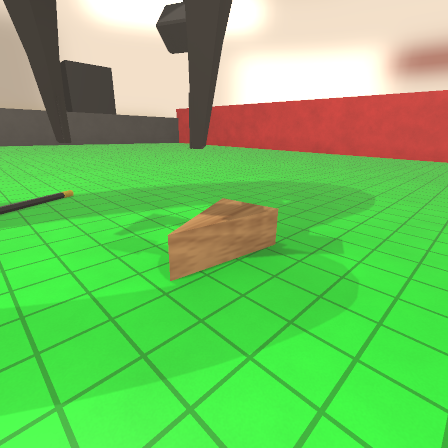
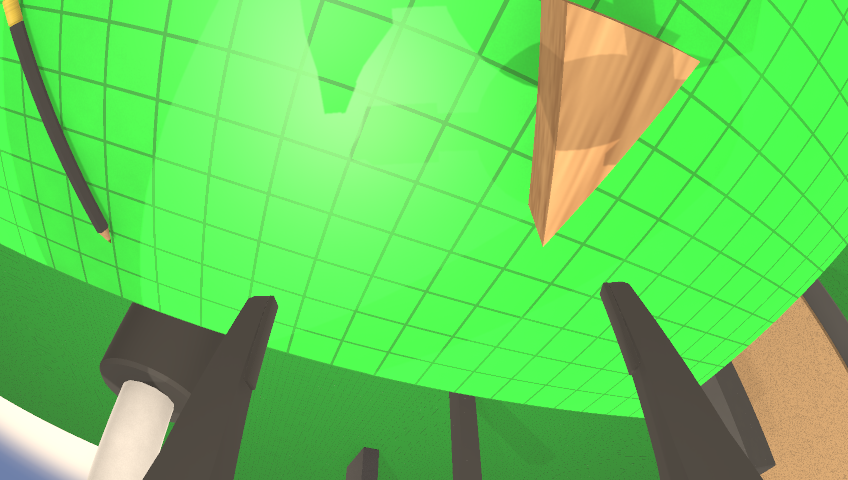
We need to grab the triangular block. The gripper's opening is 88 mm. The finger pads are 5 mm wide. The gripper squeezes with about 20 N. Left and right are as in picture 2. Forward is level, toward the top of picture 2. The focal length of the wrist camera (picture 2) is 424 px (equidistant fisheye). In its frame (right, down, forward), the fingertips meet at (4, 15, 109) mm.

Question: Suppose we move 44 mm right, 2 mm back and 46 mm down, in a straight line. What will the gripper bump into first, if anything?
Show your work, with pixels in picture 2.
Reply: Path of the gripper's tip: (439, 296) to (558, 202)
Height above the table: 71 mm to 25 mm
Nothing is in the way.
Answer: Nothing

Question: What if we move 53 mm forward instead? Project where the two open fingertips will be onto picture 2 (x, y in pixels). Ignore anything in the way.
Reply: (224, 118) and (659, 102)

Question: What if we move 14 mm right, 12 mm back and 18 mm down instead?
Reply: (342, 284) and (613, 272)

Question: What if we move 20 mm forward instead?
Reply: (258, 245) and (621, 230)

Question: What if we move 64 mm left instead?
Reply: (103, 291) and (361, 291)

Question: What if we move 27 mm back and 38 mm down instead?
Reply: (317, 274) and (551, 265)

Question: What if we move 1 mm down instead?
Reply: (277, 298) and (599, 285)

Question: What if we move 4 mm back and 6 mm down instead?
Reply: (285, 294) and (590, 282)

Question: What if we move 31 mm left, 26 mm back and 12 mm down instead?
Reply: (221, 322) and (477, 319)
